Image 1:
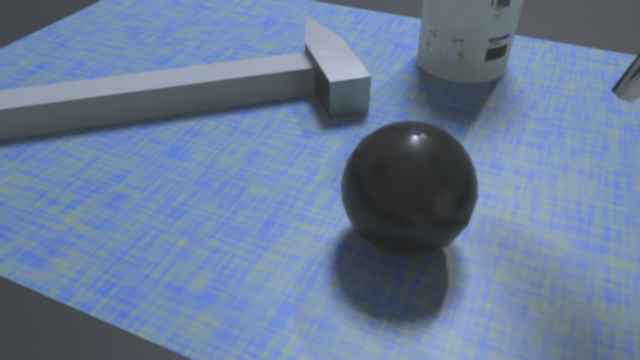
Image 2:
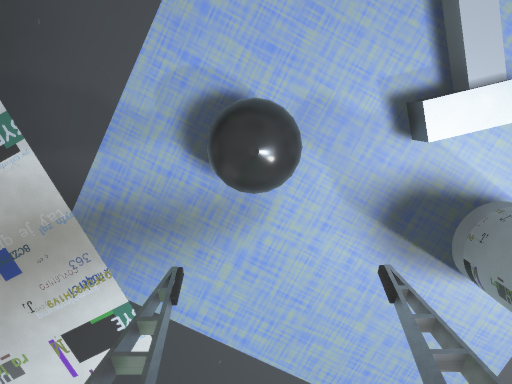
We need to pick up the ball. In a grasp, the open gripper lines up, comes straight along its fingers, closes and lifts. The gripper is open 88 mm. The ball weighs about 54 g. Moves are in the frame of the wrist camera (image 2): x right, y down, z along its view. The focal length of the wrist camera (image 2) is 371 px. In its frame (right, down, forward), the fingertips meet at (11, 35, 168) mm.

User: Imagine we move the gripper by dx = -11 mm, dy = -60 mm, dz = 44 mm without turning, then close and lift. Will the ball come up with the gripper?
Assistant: Yes.
